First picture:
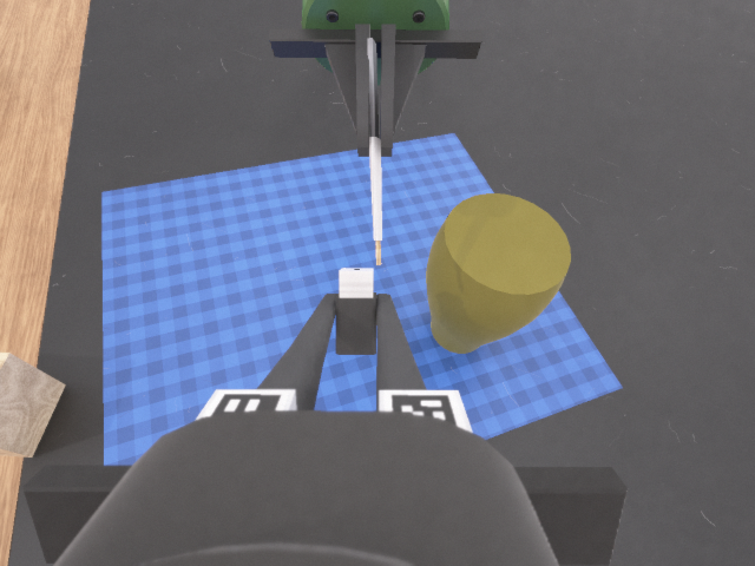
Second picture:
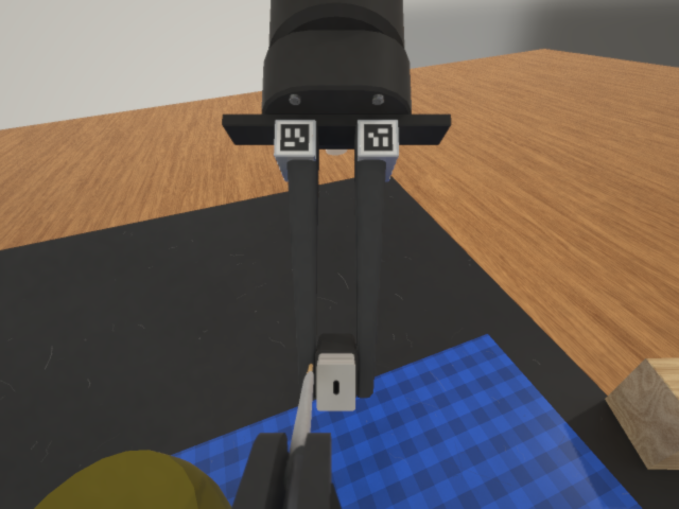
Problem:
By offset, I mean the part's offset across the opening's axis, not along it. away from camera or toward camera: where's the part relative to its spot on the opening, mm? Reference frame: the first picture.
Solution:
toward camera, 7.7 mm
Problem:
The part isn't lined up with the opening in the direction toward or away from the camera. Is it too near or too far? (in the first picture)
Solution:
Too near
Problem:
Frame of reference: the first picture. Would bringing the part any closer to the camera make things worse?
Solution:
Yes
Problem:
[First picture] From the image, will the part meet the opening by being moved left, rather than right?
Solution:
Yes
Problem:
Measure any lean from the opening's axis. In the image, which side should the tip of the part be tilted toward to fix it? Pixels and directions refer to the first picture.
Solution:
Left
